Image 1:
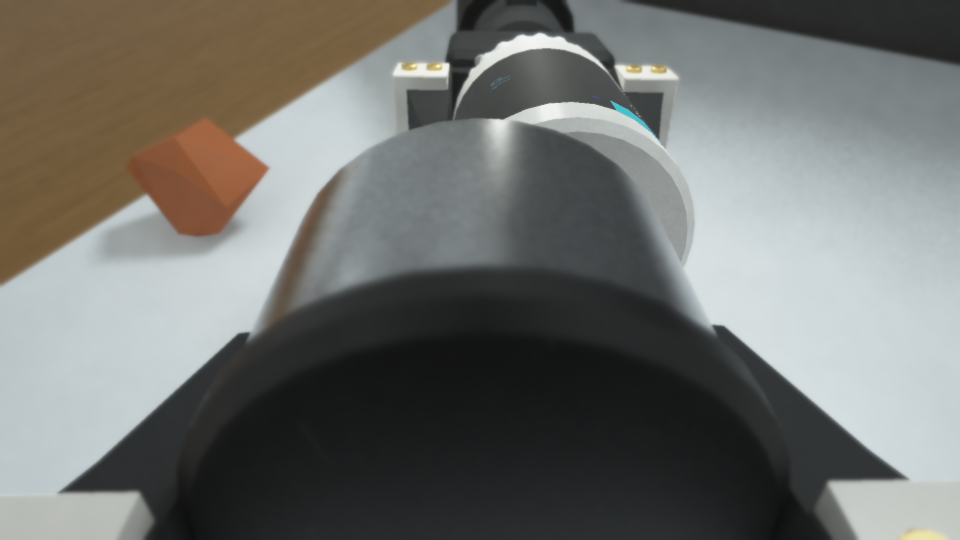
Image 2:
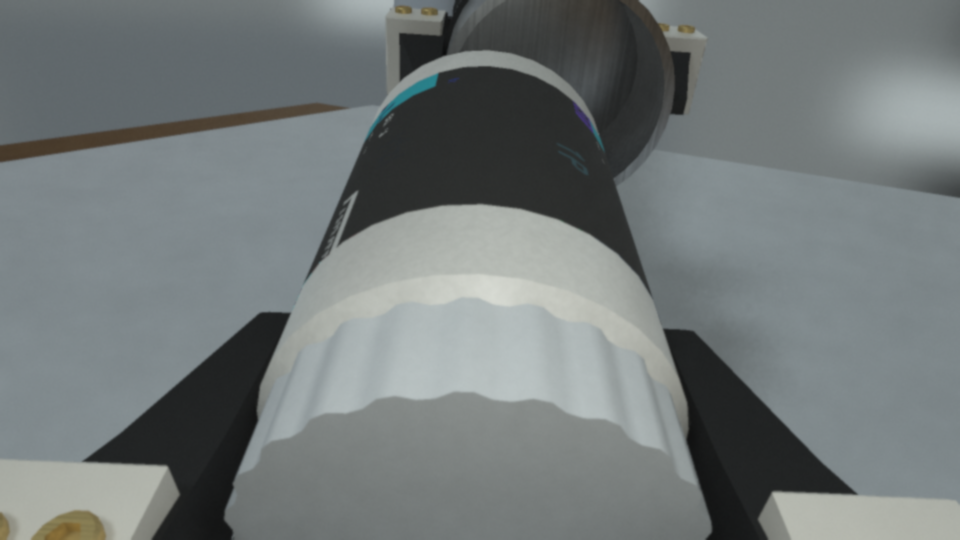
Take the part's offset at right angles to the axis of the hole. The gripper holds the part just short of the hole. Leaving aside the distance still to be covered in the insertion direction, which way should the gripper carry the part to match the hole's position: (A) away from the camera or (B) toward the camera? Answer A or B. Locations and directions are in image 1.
B
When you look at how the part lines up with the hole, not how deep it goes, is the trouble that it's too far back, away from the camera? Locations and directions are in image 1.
Yes
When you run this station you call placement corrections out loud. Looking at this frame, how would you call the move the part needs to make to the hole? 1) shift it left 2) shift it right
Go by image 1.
1
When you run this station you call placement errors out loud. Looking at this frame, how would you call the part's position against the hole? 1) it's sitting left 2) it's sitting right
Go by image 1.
2
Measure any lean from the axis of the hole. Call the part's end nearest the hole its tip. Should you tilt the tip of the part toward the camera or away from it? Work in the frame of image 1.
away
